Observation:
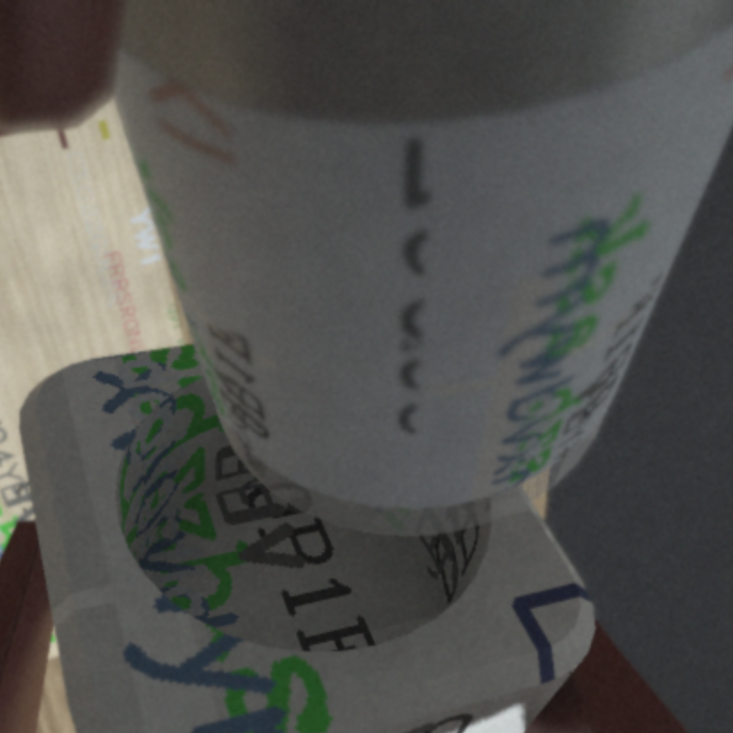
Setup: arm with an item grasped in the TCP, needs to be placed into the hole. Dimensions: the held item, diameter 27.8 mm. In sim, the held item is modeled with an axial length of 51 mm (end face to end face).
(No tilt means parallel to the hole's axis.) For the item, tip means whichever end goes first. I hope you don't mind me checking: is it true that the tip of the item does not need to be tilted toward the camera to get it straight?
No
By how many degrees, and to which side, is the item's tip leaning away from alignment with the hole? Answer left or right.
9 degrees, right
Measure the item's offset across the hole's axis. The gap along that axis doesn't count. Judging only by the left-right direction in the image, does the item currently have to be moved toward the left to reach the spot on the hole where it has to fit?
Yes
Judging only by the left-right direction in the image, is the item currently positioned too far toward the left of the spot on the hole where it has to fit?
No
